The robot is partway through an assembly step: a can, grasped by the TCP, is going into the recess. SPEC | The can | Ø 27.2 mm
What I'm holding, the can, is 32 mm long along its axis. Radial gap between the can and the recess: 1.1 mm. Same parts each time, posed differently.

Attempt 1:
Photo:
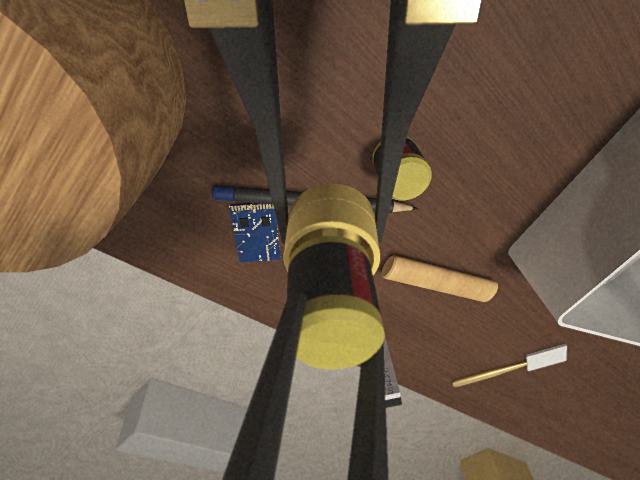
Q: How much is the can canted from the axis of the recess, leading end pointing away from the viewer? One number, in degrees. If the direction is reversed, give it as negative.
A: -1

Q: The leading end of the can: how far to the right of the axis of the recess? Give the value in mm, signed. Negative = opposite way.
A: -1

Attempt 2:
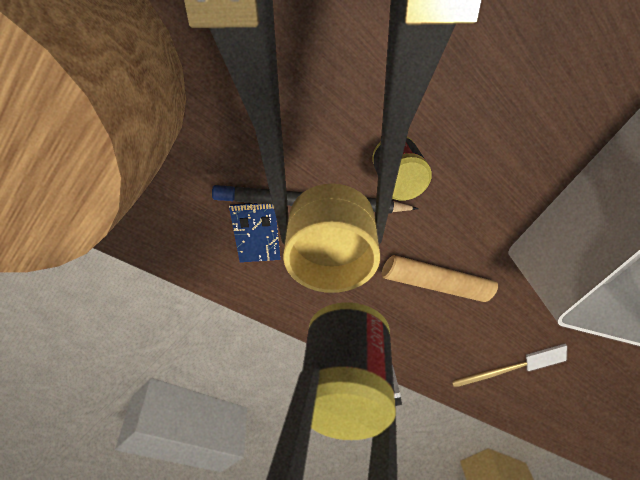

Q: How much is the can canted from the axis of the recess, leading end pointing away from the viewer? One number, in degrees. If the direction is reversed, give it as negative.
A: 4

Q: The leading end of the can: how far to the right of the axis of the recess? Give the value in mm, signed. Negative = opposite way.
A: 5

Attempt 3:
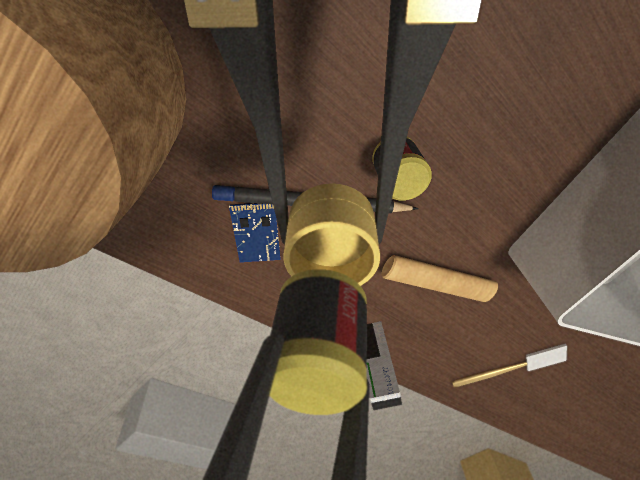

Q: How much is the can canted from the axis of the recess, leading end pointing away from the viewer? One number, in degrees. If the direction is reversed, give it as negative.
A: 0

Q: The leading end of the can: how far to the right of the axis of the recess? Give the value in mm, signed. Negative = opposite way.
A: -3

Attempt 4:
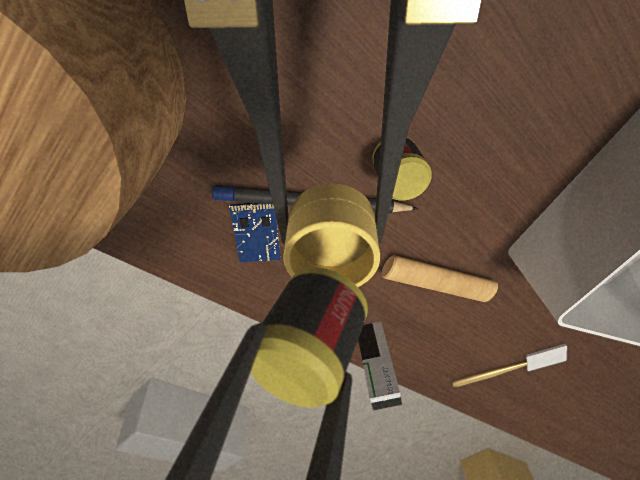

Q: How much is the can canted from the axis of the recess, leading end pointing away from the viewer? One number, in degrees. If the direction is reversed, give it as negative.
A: 3

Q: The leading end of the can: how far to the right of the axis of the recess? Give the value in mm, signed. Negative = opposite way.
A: -1
